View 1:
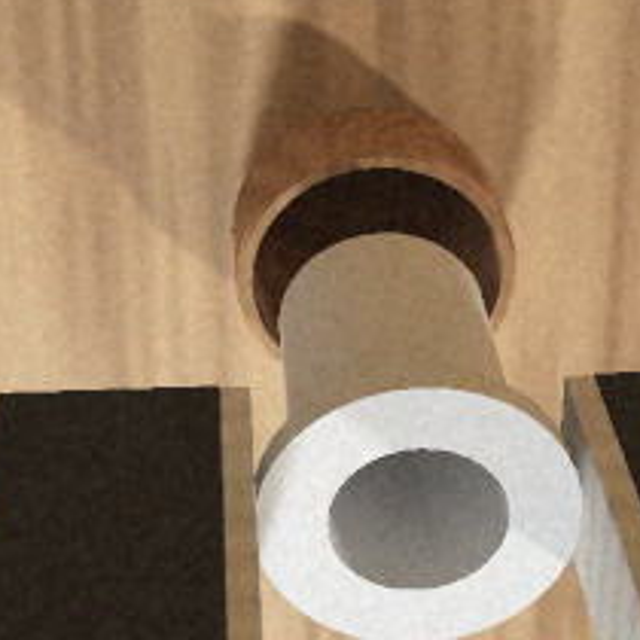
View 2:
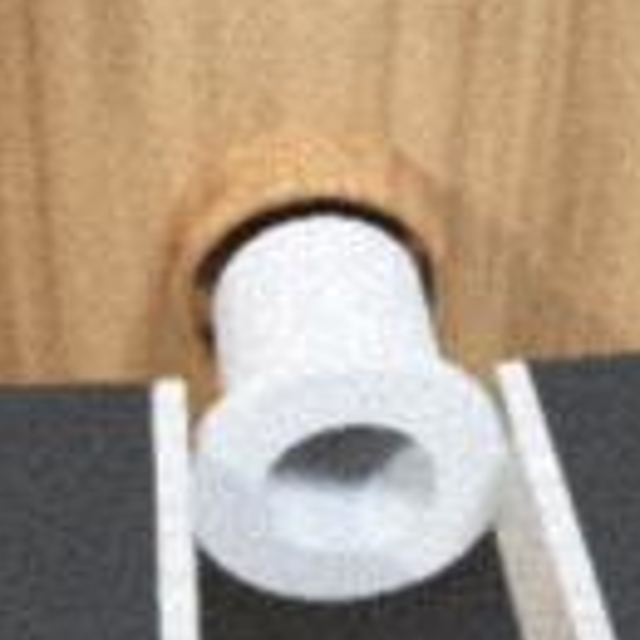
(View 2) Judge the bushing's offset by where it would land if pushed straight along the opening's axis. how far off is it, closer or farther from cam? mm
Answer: closer, 2 mm
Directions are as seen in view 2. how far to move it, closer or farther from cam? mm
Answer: farther, 2 mm
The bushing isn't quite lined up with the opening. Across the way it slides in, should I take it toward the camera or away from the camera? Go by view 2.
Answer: away
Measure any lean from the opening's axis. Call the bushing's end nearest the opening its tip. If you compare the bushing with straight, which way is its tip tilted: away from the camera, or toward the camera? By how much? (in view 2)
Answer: Away from the camera, 4 degrees
